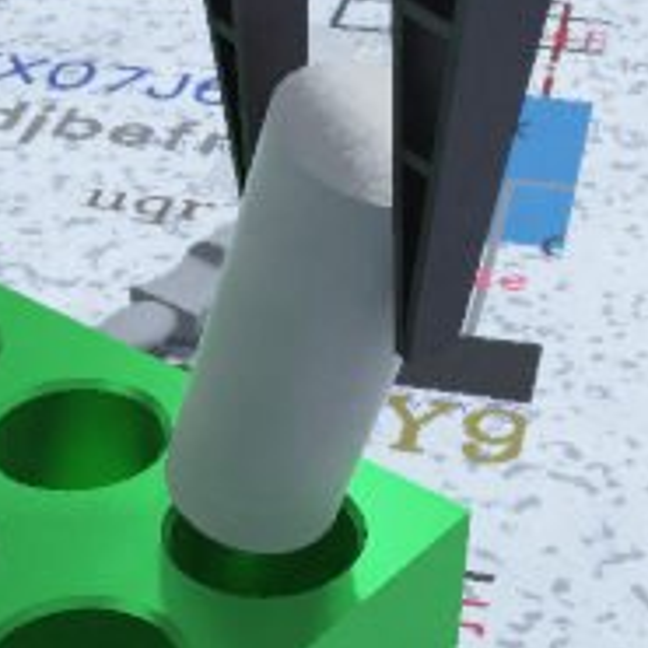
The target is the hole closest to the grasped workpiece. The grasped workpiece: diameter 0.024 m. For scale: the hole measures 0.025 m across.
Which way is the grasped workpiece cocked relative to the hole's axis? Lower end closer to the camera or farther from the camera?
farther
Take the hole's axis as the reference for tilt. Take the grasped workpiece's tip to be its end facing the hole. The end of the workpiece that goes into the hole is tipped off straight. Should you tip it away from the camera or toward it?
toward
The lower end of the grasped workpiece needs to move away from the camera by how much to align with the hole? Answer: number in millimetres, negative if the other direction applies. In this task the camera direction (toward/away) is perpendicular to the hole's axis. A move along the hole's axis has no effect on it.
-4.9
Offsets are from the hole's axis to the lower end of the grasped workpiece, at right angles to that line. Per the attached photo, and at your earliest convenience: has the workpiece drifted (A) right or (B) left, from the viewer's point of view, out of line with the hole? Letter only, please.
B
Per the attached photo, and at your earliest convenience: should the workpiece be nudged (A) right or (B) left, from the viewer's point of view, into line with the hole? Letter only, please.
A
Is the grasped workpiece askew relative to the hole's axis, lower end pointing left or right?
left
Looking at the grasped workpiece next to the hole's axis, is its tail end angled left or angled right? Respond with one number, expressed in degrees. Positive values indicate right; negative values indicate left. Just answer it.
14
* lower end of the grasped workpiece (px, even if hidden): (250, 487)
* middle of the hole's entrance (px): (264, 529)
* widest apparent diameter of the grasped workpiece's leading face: 161 px
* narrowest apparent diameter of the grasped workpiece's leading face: 118 px
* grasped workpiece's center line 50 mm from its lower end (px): (354, 198)
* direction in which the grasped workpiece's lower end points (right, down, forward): [-0.25, 0.59, 0.77]
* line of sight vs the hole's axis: 51°
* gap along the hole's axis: 3.4 mm
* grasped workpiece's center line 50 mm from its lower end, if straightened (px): (247, 139)
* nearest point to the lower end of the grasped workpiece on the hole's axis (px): (264, 509)
